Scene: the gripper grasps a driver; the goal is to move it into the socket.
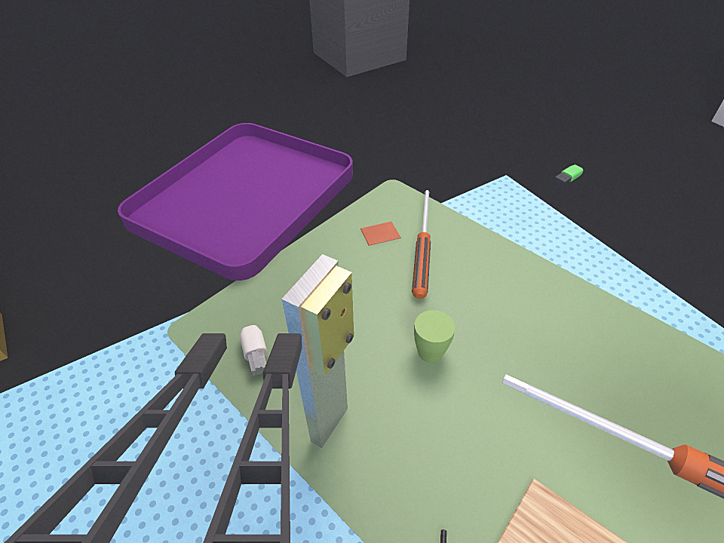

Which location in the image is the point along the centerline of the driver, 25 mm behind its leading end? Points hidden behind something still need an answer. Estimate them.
[563, 406]
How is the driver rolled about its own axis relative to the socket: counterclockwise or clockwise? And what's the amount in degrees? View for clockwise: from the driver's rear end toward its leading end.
Unclear from this view: somewhere between 8° clockwise and 36° counterclockwise. I'd look again from closer, or from another side.
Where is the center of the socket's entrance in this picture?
[343, 312]
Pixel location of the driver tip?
[503, 378]
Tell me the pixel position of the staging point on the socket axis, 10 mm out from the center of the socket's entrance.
[361, 320]
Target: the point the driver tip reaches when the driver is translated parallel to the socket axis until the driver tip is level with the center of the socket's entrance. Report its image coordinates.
[344, 305]
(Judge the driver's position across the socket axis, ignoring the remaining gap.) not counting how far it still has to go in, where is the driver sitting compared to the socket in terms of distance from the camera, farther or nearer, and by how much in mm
nearer, 3.2 mm
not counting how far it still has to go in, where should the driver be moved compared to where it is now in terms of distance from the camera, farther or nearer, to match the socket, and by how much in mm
farther, 3.2 mm
